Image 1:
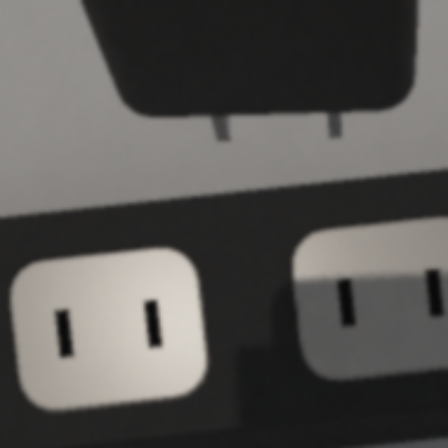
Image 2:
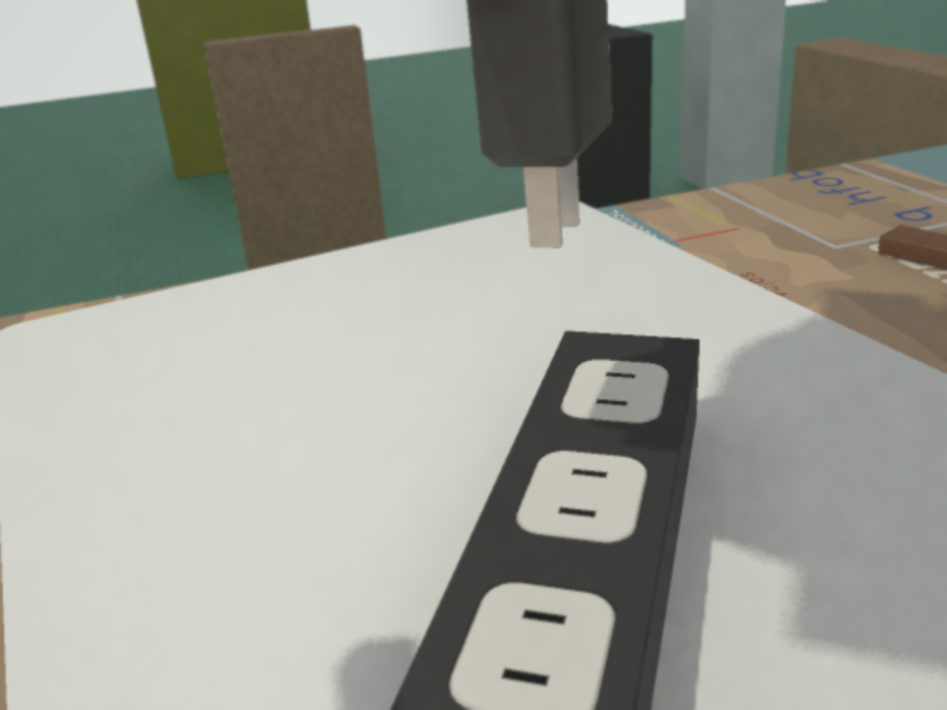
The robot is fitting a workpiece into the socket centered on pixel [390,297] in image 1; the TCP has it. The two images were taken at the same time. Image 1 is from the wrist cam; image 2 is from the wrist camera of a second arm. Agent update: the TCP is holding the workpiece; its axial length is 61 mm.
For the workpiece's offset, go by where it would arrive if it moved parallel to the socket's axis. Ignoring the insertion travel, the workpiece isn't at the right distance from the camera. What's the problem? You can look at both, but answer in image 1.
It's too far from the camera.
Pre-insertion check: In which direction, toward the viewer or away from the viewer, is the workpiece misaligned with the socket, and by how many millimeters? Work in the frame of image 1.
Away from the viewer, 10.5 mm
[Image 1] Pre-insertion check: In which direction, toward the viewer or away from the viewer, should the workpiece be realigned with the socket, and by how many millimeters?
Toward the viewer, 10.5 mm
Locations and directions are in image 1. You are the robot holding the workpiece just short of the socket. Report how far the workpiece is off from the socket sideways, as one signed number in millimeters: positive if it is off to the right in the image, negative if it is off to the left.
-11.0 mm
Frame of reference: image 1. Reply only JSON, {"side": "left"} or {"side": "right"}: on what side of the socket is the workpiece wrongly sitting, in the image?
{"side": "left"}
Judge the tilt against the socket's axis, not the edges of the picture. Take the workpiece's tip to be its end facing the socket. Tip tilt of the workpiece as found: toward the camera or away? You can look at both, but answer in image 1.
As found, the tip is tilted 2° toward the camera.
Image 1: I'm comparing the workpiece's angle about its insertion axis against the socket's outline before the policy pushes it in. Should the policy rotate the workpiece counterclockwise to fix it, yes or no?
Yes.
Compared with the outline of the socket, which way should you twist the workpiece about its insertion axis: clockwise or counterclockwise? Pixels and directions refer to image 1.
Twist it counterclockwise.
